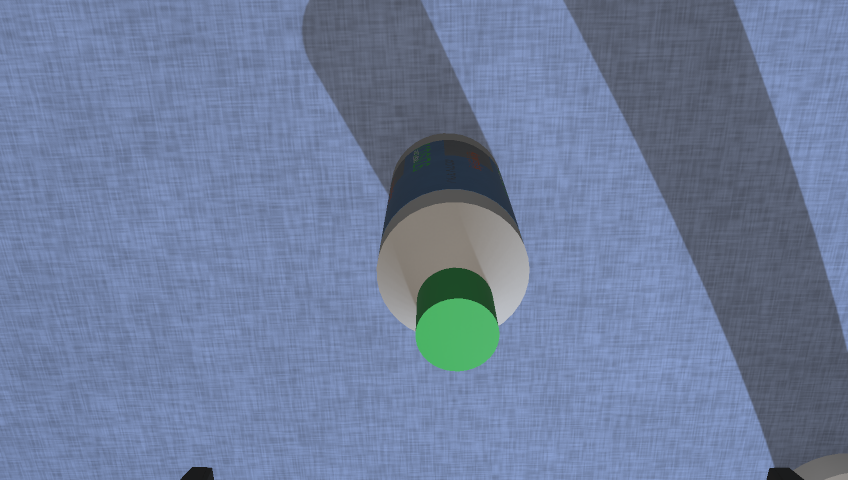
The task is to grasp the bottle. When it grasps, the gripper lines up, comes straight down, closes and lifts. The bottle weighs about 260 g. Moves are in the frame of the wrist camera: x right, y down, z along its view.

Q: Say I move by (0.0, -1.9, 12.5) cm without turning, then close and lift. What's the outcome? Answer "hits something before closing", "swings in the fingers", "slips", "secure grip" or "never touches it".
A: secure grip
